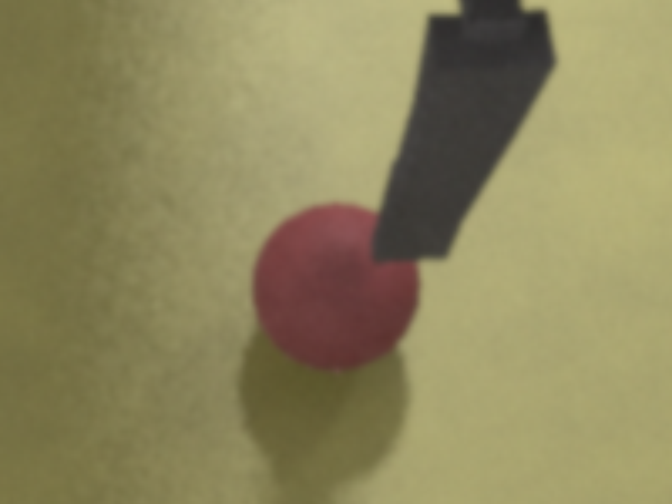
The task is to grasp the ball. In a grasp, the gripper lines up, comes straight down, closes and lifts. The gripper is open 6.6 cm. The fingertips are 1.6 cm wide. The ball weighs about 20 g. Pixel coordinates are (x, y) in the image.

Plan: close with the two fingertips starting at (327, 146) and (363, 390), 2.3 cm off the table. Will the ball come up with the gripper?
Yes.
